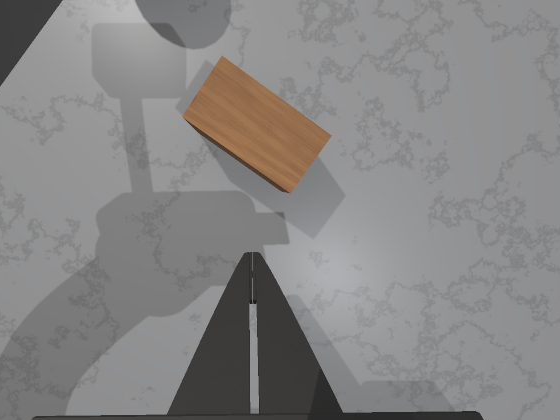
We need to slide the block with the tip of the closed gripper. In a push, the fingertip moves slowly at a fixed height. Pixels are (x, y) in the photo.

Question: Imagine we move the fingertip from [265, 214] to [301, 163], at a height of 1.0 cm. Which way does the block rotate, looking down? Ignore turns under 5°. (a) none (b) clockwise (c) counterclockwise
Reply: c
